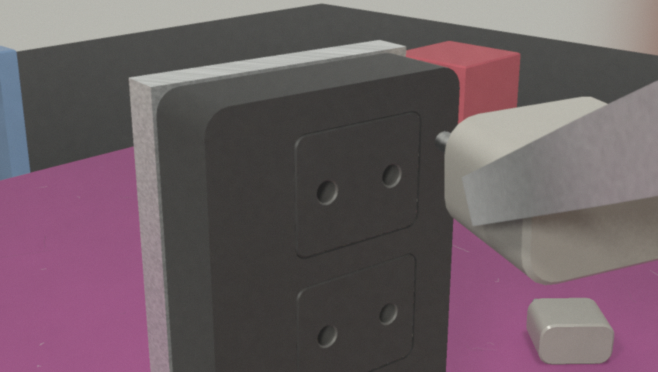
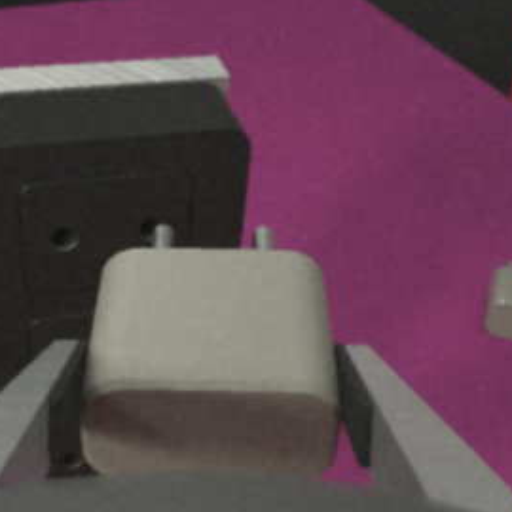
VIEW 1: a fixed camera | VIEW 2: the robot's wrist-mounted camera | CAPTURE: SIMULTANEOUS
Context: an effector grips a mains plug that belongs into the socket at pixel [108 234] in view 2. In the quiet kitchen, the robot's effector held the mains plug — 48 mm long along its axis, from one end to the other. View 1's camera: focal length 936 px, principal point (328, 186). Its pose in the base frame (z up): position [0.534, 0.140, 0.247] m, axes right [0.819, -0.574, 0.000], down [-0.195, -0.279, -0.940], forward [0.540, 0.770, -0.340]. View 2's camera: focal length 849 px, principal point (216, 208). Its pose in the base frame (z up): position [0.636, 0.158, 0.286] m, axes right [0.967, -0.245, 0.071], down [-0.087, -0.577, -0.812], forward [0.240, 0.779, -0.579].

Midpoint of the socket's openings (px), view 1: (360, 183)
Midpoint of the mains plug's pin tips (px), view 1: (482, 133)
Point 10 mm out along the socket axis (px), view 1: (388, 195)
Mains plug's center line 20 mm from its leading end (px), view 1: (531, 162)
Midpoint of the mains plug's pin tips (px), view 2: (213, 233)
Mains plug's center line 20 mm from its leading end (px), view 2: (212, 305)
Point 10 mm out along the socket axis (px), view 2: (117, 263)
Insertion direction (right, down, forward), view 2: [-0.28, -0.57, 0.77]
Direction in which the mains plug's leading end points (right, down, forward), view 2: [0.01, -0.59, 0.81]
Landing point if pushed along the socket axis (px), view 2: (185, 171)
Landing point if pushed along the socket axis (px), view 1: (415, 112)

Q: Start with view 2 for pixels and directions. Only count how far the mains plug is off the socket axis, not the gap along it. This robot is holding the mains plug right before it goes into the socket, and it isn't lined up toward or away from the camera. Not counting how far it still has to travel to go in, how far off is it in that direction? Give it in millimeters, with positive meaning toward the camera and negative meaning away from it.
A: +8.7 mm

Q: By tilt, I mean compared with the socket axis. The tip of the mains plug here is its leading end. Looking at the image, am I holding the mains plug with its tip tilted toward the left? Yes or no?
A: No

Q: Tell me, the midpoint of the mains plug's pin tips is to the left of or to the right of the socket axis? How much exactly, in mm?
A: Right, 19.8 mm

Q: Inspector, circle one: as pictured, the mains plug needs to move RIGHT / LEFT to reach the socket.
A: Left

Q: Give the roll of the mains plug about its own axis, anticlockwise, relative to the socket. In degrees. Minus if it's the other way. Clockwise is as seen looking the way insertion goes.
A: 3

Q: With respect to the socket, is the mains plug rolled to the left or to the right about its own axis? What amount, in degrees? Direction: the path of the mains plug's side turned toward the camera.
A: Left, 3°

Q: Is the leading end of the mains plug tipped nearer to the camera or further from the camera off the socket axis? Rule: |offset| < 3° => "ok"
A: Further

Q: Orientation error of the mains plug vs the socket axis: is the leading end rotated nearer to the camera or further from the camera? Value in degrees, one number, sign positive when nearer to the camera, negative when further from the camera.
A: -4
